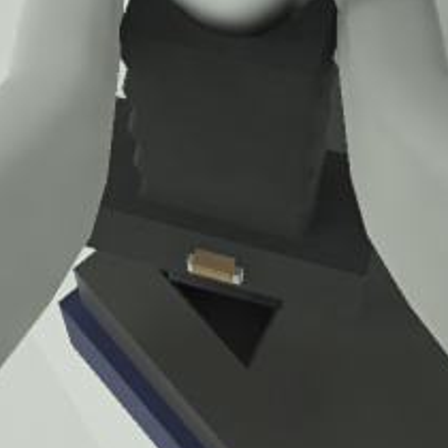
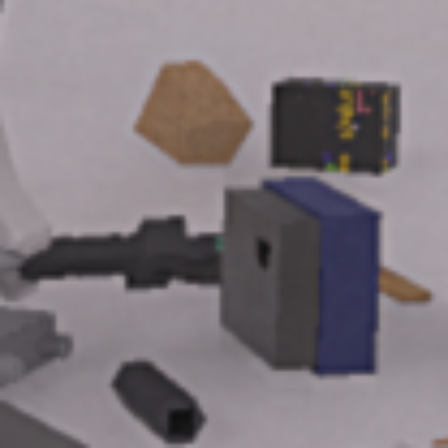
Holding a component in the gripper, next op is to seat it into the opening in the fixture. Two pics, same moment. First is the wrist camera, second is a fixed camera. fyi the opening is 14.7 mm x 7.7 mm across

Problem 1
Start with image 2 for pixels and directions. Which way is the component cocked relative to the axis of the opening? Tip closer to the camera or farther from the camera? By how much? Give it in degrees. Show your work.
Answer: If it were straight, the component would be seen about 74° from end-on
It's seen about 74° from end-on
Its back end leans 74 - 74 = 0°
Answer: 0°
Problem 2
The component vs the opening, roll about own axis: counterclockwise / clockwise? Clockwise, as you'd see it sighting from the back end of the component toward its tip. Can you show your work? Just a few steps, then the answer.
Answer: Across its tip, its midline runs from (212, 241) to (214, 261)
Matched to the opening, that would run from (214, 241) to (213, 261)
So it's rolled about 33° counterclockwise
Answer: Counterclockwise
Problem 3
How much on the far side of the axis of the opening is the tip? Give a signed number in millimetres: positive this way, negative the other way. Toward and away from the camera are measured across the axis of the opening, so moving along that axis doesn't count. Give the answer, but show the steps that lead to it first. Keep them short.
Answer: Image 2: tip at (213, 251), opening at (263, 254)
Image 1: tip at (233, 268), opening at (229, 294)
Let g be the gap along the axis, d the offset away from image 2's camera, and s the offset downward in image 2
s ≈ -1.4 mm
In image 2 it looks 14.1 mm out along the axis: 0.96 g + 0.29 d = 14.1
In image 1 it looks 0.4 mm across the axis (right is positive): 0.8 d + 0.59 s = 0.4
Solving: g = 14.2 mm, d = 1.5 mm
Answer: 1.5
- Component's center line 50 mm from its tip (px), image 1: (229, 43)
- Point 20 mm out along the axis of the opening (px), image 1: (229, 230)
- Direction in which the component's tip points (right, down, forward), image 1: [0.01, 0.54, 0.84]
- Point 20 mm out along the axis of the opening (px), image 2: (196, 257)
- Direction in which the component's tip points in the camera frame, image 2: [0.91, 0.02, 0.41]
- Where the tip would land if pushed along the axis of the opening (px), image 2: (261, 249)
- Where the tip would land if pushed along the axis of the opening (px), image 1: (233, 312)
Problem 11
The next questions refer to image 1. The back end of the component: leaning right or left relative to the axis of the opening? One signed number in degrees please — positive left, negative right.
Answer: 0
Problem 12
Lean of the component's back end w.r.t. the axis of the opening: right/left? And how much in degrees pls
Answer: 0°
